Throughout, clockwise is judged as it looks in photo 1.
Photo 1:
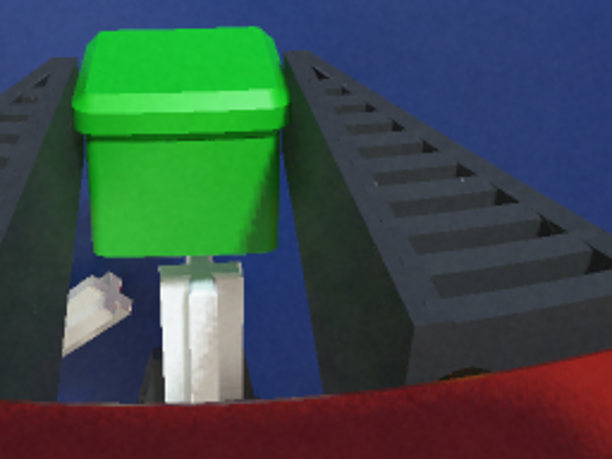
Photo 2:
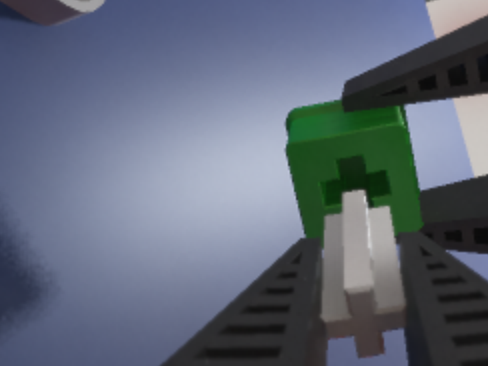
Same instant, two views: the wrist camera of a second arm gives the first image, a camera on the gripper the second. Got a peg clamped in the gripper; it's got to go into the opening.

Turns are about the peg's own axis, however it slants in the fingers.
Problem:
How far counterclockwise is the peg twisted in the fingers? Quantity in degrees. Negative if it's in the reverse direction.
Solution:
-6
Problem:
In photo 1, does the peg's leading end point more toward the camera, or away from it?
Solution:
toward
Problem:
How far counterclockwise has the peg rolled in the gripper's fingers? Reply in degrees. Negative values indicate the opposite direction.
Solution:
-6
